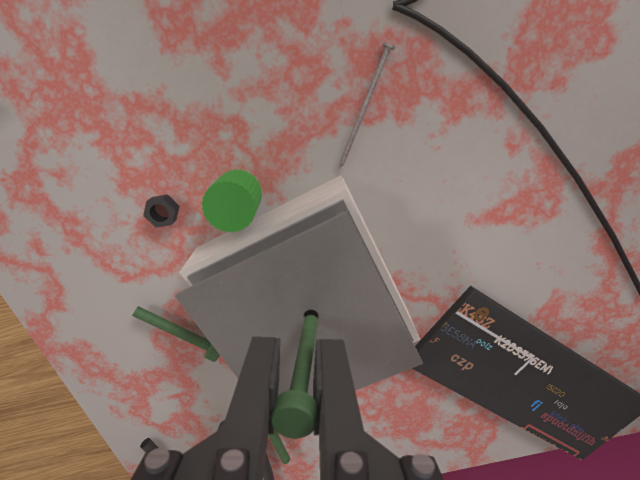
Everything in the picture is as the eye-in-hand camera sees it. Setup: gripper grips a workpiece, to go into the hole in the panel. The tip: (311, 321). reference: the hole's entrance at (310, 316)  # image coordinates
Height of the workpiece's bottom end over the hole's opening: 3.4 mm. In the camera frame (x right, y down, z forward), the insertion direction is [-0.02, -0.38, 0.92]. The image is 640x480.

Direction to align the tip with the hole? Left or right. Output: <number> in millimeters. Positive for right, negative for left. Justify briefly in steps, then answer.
Tip at (311, 321), hole at (310, 316)
Gap along the axis ≈ 3.4 mm
Pushed straight in, it lands at (310, 316)
Its miss has a component of 0.0 px right
Scale that way ≈ 2.55 px/mm
Offset = 0.0 / 2.55 = 0.0 mm
Answer: 0.0
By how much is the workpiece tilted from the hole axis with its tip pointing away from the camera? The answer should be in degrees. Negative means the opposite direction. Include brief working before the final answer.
If it were straight, the workpiece would be seen about 35° from end-on
It's seen about 35° from end-on
Its rear end leans 35 - 35 = 0°
Answer: 0
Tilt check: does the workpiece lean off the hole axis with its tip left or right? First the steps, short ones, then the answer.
Tip at (311, 321)
30 mm back along its center line: (301, 377)
If it were straight, that would be at (311, 377)
The difference has a component of 10.1 px left
At about 3.22 px/mm, that's 10.1 / 3.22 = 3.1 mm
Its rear end leans asin(3.1 / 30) = 6° that way, so its tip points right
Answer: Right
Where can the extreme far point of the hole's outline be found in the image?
(311, 322)
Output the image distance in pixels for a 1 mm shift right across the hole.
2.5
